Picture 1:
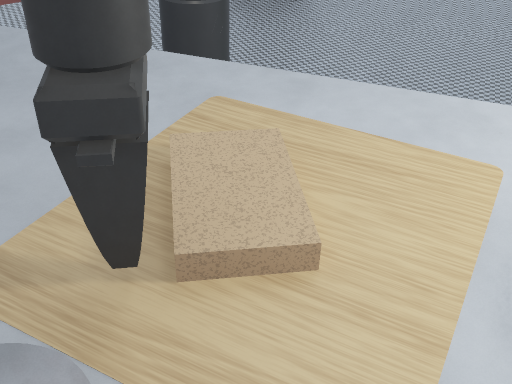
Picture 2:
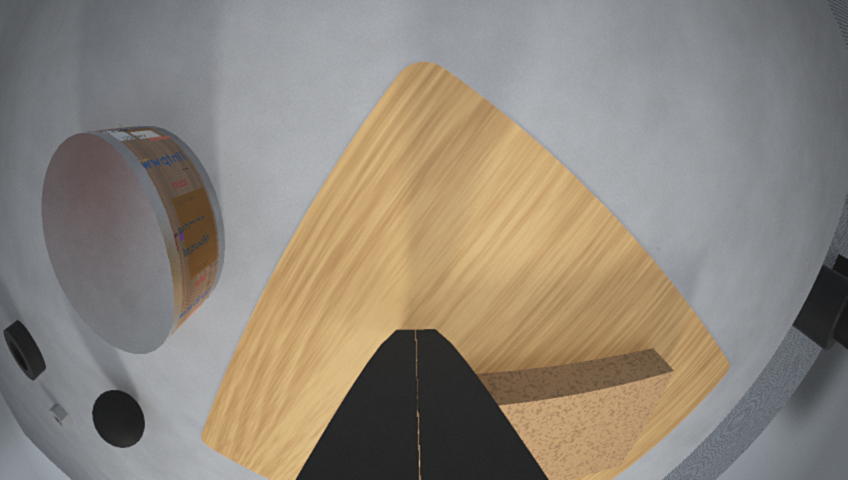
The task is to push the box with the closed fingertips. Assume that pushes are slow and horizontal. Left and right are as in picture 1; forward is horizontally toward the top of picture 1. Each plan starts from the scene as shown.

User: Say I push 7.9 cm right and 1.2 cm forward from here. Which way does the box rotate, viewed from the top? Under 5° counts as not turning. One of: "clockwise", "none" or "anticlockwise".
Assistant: anticlockwise

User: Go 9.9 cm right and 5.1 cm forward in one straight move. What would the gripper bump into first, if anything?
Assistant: The box

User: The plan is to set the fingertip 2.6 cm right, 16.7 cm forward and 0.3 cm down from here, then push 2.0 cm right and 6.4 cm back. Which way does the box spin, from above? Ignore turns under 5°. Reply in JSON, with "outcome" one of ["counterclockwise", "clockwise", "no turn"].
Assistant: {"outcome": "no turn"}

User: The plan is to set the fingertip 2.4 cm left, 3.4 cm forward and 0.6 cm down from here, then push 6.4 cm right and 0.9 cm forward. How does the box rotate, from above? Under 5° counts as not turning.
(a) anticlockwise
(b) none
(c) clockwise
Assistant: a

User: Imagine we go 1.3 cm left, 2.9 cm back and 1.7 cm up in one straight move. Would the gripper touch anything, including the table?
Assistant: No

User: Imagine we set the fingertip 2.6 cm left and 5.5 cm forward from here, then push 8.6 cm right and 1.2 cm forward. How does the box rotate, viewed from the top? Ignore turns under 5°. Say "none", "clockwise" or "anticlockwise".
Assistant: none

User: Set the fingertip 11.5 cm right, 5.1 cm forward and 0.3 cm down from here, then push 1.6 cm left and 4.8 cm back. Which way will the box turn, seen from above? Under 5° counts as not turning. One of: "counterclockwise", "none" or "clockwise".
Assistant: clockwise

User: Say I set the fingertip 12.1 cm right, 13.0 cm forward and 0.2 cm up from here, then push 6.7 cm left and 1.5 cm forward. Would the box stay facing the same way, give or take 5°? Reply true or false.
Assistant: false

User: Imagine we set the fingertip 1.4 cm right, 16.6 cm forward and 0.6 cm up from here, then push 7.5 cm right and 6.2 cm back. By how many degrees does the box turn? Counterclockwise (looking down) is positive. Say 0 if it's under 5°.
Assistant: -25

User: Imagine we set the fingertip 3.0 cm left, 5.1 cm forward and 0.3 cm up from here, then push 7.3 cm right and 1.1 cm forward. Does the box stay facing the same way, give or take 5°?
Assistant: Yes

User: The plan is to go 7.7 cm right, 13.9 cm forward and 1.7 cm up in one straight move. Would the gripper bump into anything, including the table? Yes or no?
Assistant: Yes

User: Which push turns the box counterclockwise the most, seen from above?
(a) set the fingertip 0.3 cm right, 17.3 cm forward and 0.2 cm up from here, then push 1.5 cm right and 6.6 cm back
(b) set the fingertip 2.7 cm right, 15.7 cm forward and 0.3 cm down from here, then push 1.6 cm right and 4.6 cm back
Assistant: (a)

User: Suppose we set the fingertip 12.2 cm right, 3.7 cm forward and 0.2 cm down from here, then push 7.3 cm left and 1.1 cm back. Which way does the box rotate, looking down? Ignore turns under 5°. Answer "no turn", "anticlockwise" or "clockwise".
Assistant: clockwise

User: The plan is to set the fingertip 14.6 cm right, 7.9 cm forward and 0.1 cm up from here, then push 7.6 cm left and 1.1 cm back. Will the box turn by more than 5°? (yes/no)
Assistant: no

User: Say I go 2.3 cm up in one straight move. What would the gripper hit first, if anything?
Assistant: Nothing

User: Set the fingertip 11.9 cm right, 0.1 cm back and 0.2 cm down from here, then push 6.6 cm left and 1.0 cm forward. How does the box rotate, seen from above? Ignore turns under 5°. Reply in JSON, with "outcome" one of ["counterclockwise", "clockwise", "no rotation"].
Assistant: {"outcome": "clockwise"}
